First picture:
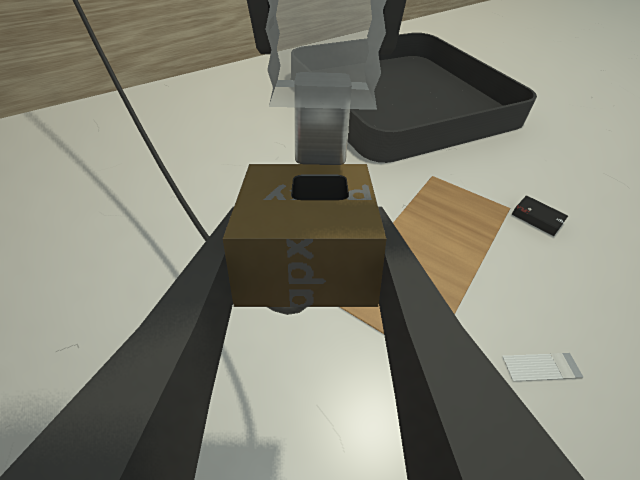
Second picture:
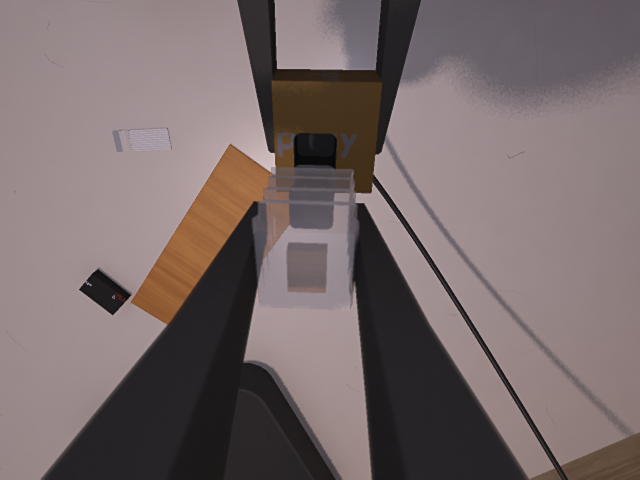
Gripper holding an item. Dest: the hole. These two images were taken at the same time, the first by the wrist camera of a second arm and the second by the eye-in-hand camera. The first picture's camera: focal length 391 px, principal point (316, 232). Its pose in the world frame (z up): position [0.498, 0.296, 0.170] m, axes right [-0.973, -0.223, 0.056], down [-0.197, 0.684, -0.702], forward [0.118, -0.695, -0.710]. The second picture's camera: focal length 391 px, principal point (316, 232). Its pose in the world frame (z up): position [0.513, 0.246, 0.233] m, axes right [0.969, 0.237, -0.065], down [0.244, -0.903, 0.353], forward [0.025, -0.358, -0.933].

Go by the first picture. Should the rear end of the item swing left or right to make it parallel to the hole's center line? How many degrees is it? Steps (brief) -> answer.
Leading end at (320, 154)
30 mm back along its center line: (325, 13)
If it were straight, that would be at (320, 13)
The difference has a component of 4.2 px right
At about 5.02 px/mm, that's 4.2 / 5.02 = 0.8 mm
Its rear end leans asin(0.8 / 30) = 2° that way, so its leading end points left
So: left, 2 degrees
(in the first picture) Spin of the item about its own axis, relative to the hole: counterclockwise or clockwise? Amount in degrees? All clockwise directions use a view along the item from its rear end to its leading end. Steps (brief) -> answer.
Across its leading end, its midline runs from (296, 154) to (343, 155)
Matched to the hole, that would run from (296, 154) to (343, 155)
So it's rolled about 0°
So: 0 degrees
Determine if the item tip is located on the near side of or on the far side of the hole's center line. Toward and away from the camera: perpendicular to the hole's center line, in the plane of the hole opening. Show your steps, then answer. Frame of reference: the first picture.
The first picture: leading end at (320, 154), hole at (319, 186)
The second picture: leading end at (314, 183), hole at (315, 154)
Let g be the gap along the axis, d the offset away from the first picture's camera, and s the offset to the right in the first picture
s ≈ 0.0 mm
In the first picture it looks 7.7 mm out along the axis: 0.89 g + 0.45 d = 7.7
In the second picture it looks 8.6 mm out along the axis: 0.36 g + 0.93 d + 0.02 s = 8.6
Solving: g = 4.9 mm, d = 7.3 mm
So: far side
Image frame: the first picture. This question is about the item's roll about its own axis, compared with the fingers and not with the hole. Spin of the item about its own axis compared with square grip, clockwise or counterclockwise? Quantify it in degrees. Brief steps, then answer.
Across its leading end, its midline runs from (296, 154) to (343, 155)
Square in the fingers, that would run from (296, 154) to (343, 155)
So it's rolled about 0°
So: 0 degrees
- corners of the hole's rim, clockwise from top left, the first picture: (294, 175), (345, 175), (348, 199), (291, 199)
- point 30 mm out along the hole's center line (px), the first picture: (320, 45)
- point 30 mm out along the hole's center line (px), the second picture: (313, 199)
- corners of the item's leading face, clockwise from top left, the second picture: (295, 164), (333, 165), (332, 200), (296, 199)
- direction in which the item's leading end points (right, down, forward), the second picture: [0.04, -0.52, 0.85]
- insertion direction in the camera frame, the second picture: [0.01, -0.54, 0.84]
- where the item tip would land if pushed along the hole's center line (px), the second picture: (314, 176)
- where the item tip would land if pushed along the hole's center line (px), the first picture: (320, 173)
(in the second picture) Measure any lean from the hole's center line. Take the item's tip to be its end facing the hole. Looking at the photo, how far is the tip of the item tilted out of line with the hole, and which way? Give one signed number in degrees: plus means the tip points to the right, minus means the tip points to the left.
2°
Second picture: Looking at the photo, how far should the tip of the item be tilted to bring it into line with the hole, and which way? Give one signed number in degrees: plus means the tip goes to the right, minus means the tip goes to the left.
-2°
